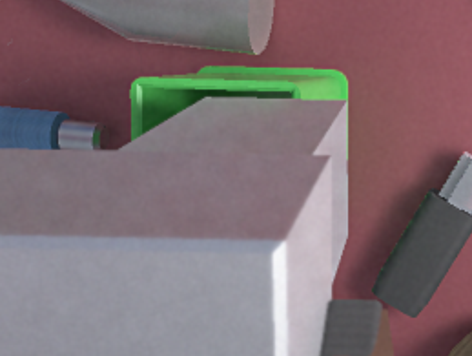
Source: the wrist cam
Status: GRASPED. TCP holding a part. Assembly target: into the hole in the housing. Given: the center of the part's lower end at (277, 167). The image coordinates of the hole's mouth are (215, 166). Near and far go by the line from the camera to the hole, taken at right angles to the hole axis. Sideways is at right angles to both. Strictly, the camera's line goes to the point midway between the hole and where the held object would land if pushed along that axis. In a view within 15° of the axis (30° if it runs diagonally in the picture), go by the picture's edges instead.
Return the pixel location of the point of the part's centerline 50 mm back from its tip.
(233, 225)
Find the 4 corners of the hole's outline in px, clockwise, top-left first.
(140, 87), (290, 91), (290, 244), (142, 238)
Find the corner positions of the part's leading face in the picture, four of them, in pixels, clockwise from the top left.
(205, 97), (347, 99), (347, 235), (210, 233)
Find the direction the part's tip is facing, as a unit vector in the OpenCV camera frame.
[0.00, -0.23, 0.97]
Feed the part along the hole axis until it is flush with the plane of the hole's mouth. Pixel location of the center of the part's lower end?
(284, 164)
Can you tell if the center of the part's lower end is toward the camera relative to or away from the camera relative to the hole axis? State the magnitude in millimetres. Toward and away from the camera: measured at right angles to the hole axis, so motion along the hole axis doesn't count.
toward, 17 mm
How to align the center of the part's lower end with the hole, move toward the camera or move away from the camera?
away
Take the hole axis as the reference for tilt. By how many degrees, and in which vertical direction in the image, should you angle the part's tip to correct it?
7° down
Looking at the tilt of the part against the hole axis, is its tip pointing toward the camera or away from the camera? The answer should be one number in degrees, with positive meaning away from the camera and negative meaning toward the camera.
2
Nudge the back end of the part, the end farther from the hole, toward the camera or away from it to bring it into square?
Away from it
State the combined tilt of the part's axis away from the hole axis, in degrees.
7°
